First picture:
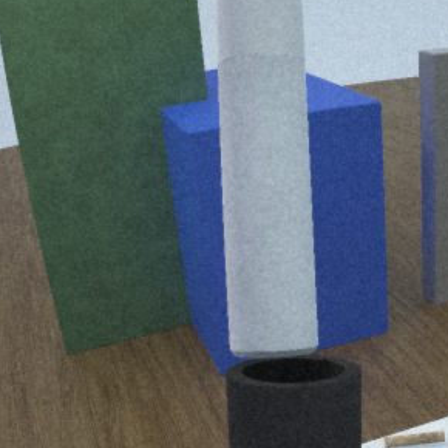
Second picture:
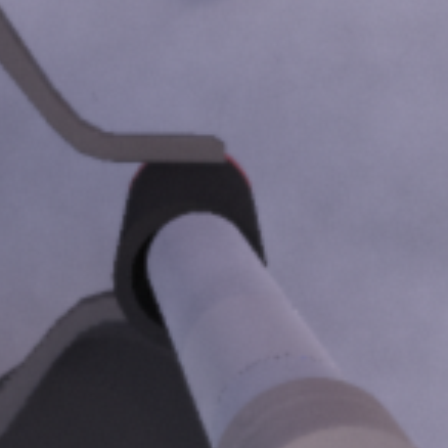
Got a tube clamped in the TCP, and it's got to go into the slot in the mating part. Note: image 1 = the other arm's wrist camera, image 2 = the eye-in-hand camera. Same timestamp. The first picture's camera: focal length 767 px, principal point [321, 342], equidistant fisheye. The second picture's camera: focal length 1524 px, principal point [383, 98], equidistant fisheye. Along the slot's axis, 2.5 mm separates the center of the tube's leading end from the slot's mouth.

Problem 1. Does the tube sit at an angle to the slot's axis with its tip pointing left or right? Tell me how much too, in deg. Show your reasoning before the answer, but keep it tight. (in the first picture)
Tip at [274, 353]
50 mm back along its center line: [260, 33]
If it were straight, that would be at [266, 23]
The difference has a component of 7.3 px left
At about 6.58 px/mm, that's 7.3 / 6.58 = 1.1 mm
Its back end leans asin(1.1 / 50) = 1° that way, so its tip points right
Final answer: Right, 1°
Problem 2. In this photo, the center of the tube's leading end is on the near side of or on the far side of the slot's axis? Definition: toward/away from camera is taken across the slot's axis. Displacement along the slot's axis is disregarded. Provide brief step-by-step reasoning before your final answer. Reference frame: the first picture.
The first picture: tip at [274, 353], slot at [293, 369]
The second picture: tip at [198, 261], slot at [190, 277]
Let g be the gap along the axis, d the offset away from the first picture's camera, and s the offset to the right in the first picture
s ≈ -2.8 mm
In the first picture it looks 2.6 mm out along the axis: 0.97 g + 0.24 d = 2.6
In the second picture it looks 1.0 mm across the axis (right is positive): 1.0 d + 0.01 s = 1.0
Solving: g = 2.4 mm, d = 1.0 mm
Final answer: Far side
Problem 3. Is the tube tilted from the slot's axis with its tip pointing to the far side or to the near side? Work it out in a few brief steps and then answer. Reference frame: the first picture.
If it were straight, the tube would be seen about 78° from end-on
It's seen about 84° from end-on
Its back end leans 84 - 78 = 6° to the far side, so its tip points to the near side
Final answer: Near side
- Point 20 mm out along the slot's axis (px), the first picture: [289, 238]
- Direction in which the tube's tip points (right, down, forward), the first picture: [0.05, 0.99, 0.09]
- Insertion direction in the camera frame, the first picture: [0.02, 0.98, 0.20]
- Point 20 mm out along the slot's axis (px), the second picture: [190, 320]
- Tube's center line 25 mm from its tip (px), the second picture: [223, 309]
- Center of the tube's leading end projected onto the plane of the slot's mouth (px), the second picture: [197, 257]
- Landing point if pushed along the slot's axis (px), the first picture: [275, 368]
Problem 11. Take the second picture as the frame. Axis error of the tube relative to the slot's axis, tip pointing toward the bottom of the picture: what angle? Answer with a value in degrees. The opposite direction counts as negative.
1
